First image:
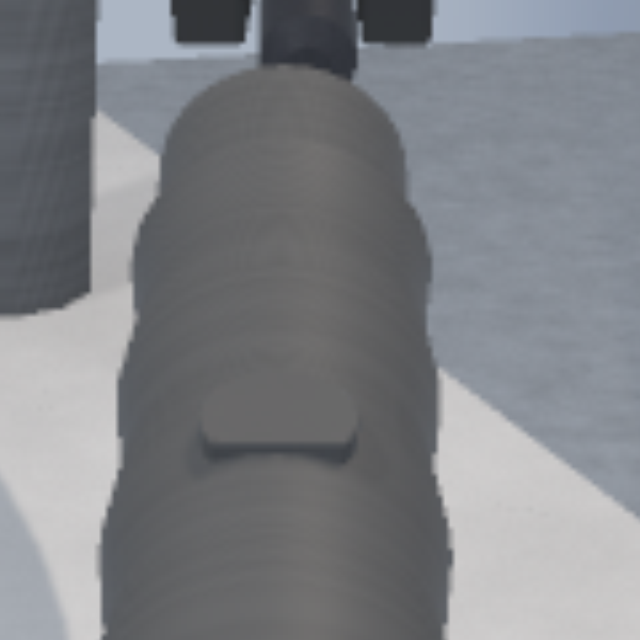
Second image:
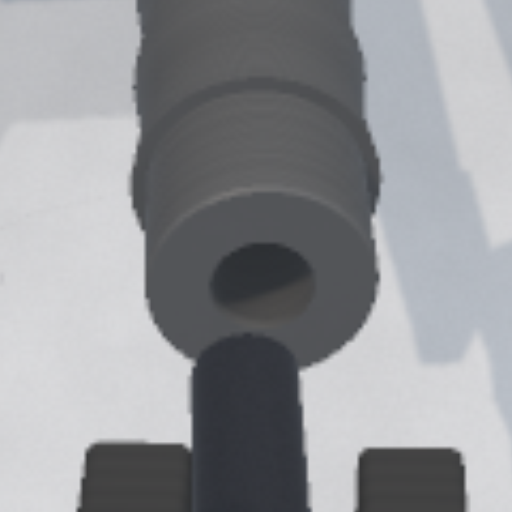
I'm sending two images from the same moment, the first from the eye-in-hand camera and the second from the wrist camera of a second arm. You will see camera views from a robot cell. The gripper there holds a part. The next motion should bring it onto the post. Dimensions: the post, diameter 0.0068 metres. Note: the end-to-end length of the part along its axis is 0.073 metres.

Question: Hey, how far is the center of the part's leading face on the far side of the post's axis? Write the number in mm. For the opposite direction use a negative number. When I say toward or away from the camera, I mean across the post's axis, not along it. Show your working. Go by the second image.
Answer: The second image: leading end at (262, 286), post at (244, 360)
The first image: leading end at (283, 171), post at (307, 71)
Let g be the gap along the axis, d the offset away from the second image's camera, and s the offset to the right in the second image
s ≈ 1.5 mm
In the second image it looks 4.8 mm out along the axis: 0.63 g - 0.77 d + 0.01 s = 4.8
In the first image it looks 6.5 mm out along the axis: 0.47 g + 0.88 d - 0.02 s = 6.5
Solving: g = 10.1 mm, d = 2.0 mm
Answer: +2.0
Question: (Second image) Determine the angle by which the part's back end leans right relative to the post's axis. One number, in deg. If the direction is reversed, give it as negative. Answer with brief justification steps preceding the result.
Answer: Leading end at (262, 286)
30 mm back along its center line: (248, 52)
If it were straight, that would be at (248, 52)
The difference has a component of 0.0 px right
At about 12.51 px/mm, that's 0.0 / 12.51 = 0.0 mm
Its back end leans asin(0.0 / 30) = 0° that way
Answer: 0
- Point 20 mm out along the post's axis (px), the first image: (306, 227)
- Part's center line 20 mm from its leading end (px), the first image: (280, 348)
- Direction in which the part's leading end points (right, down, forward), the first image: [-0.02, -0.40, 0.92]
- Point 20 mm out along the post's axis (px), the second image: (235, 176)
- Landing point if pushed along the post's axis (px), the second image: (268, 384)
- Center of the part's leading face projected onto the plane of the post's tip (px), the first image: (284, 96)
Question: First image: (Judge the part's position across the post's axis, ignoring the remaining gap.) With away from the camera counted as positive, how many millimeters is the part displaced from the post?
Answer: 2.0 mm
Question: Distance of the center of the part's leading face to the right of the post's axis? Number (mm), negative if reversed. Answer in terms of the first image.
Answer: -1.5
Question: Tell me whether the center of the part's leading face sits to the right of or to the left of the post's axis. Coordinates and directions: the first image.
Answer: Left
